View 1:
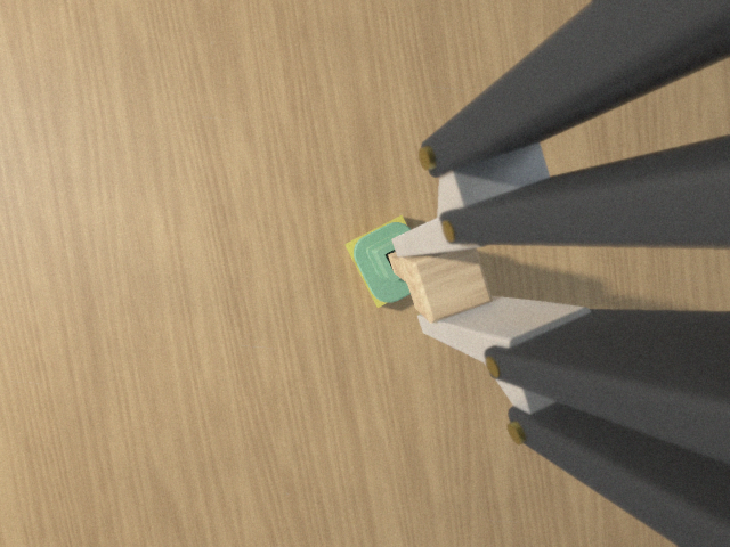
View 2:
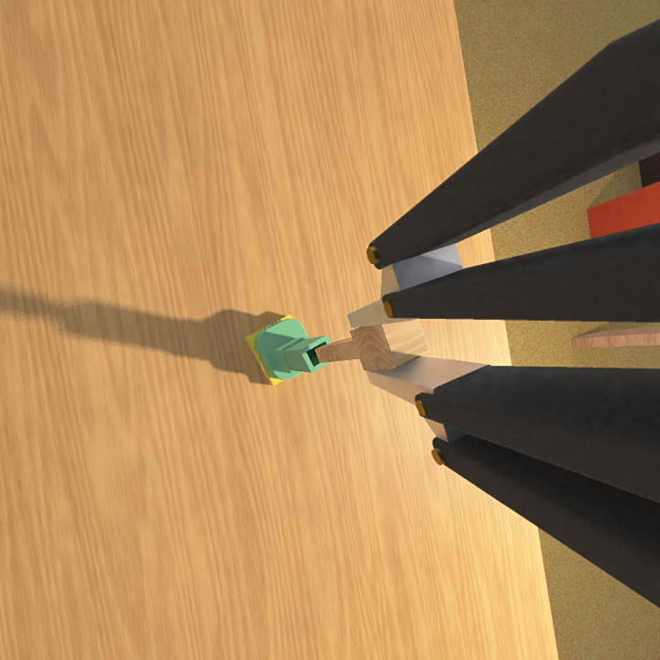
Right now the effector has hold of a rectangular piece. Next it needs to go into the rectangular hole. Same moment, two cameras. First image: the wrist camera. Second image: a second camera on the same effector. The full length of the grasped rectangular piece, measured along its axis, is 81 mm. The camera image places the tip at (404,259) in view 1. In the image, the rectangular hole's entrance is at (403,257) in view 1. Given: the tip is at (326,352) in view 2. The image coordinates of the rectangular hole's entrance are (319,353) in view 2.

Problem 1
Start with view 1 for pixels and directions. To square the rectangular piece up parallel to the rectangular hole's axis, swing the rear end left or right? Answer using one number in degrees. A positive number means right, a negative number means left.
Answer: -1.4
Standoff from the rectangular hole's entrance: 8.5 mm
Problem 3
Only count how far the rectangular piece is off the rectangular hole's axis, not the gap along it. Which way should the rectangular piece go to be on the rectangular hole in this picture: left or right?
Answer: right
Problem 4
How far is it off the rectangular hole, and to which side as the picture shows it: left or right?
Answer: 0.9 mm to the left
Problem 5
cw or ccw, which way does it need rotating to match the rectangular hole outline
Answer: ccw
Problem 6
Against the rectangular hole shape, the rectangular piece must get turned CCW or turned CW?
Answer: CCW
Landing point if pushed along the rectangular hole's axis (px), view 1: (401,258)
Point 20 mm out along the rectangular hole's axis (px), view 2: (332,353)
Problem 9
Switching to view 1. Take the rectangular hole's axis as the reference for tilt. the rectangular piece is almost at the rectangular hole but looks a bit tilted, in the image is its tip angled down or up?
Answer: its tip is angled up.
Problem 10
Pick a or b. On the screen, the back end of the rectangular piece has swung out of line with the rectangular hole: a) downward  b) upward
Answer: a
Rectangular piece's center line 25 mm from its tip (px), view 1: (414,263)
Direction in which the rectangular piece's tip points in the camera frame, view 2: [-0.38, 0.11, 0.92]
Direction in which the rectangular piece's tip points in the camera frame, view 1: [-0.08, -0.11, 0.99]
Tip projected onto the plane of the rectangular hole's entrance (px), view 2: (320,352)
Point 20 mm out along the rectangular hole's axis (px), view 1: (410,258)
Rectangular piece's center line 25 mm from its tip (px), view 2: (343,349)
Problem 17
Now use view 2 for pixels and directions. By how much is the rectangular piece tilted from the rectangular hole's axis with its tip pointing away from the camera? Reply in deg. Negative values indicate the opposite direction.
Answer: 1.3
